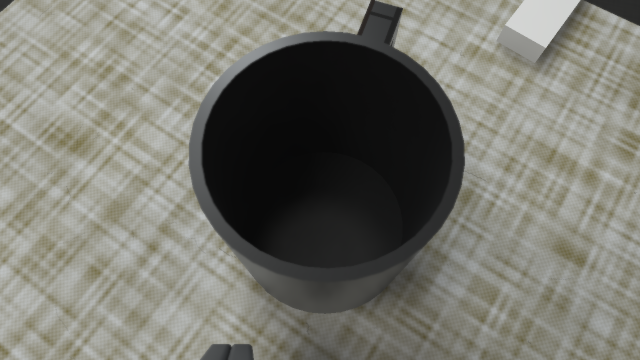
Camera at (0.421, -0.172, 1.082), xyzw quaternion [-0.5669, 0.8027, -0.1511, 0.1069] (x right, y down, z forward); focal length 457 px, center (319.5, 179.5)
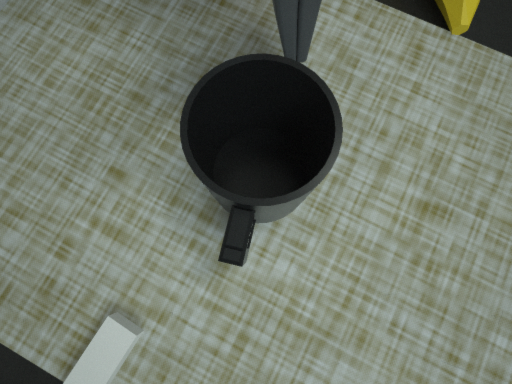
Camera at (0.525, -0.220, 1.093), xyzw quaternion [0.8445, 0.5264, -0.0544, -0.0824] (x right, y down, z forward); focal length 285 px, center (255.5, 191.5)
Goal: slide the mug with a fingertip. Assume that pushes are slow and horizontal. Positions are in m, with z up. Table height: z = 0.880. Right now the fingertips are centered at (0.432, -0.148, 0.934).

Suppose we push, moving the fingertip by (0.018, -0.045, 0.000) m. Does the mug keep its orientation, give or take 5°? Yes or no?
No

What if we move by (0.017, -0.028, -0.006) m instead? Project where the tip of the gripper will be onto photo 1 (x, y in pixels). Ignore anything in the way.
(301, 271)

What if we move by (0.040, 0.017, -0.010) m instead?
(158, 252)
